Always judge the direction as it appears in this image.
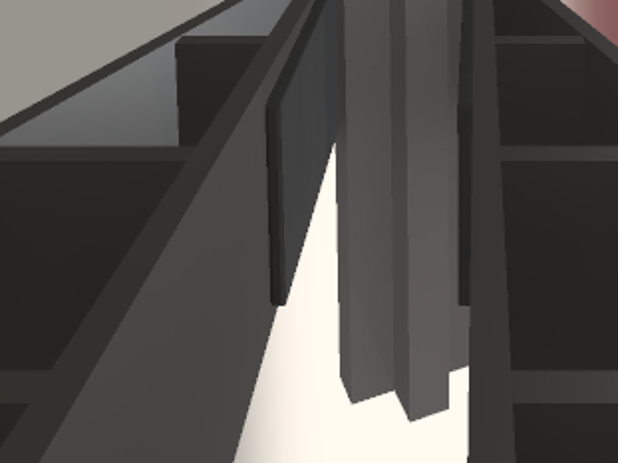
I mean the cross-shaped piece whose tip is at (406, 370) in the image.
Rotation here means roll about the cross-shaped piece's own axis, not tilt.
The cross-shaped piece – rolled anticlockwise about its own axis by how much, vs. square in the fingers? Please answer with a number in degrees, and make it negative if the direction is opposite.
24
